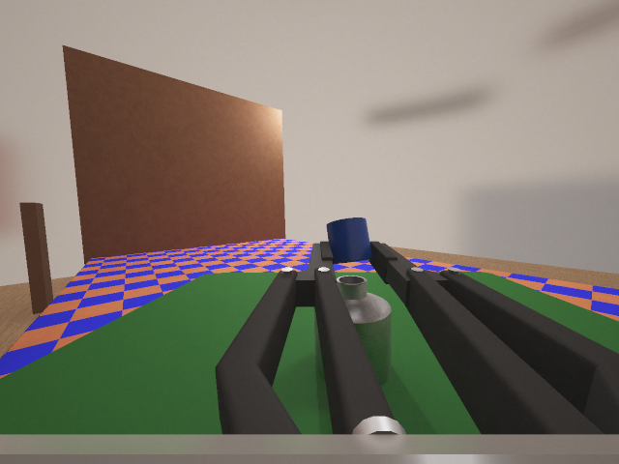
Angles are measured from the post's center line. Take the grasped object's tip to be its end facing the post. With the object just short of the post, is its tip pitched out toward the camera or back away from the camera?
Out toward the camera
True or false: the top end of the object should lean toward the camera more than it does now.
True
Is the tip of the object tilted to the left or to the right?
The tip is tilted to the right.
